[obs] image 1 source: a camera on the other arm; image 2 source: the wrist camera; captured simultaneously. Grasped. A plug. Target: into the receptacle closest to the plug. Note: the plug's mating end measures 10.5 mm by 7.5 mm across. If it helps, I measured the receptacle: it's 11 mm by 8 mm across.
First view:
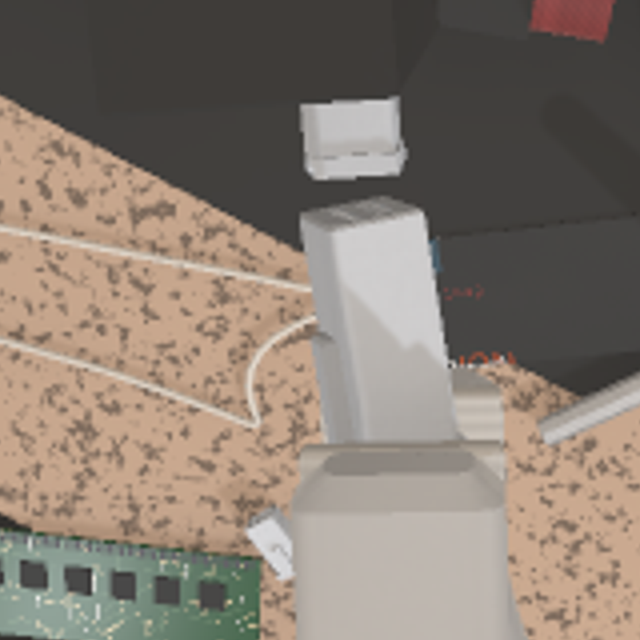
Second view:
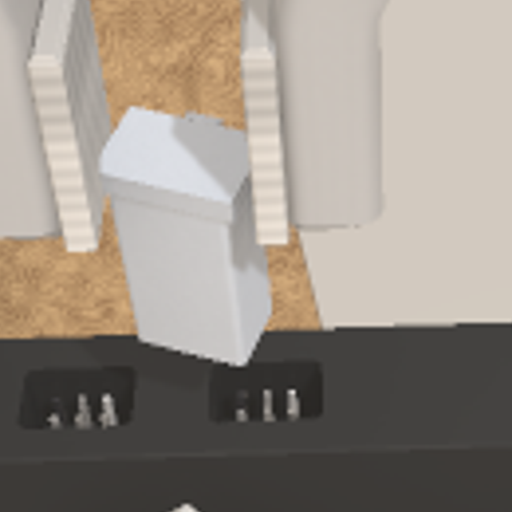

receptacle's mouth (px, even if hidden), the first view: (307, 73)
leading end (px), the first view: (359, 210)
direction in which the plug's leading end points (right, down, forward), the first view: [-0.15, -0.97, -0.21]
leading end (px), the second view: (206, 325)
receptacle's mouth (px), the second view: (265, 391)
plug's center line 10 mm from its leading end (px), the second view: (193, 245)
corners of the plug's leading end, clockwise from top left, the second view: (168, 283), (274, 309), (244, 369), (136, 342)
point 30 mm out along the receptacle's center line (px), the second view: (238, 130)
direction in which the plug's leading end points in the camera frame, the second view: [0.02, 0.53, 0.84]
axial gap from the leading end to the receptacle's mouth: 11.0 mm
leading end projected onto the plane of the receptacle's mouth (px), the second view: (217, 410)
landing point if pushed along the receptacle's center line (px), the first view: (346, 66)

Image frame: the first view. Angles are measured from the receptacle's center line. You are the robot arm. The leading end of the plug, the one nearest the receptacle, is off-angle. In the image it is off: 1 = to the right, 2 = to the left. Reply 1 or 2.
2

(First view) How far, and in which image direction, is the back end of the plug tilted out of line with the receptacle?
5° to the right

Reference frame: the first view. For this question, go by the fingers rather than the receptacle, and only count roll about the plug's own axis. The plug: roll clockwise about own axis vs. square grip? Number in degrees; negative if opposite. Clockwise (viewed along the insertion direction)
+20

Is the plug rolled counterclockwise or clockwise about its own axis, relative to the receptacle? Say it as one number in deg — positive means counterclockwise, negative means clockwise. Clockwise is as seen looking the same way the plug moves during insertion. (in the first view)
-20

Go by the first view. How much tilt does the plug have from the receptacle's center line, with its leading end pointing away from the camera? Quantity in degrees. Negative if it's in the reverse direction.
+1

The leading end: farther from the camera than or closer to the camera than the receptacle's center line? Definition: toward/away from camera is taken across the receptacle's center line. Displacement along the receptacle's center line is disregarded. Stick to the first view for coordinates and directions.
farther

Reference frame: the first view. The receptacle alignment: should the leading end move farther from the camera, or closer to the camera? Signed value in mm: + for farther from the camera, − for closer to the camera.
-4.3

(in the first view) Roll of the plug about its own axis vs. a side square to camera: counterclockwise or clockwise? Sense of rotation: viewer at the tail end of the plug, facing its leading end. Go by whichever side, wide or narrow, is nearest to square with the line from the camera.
clockwise
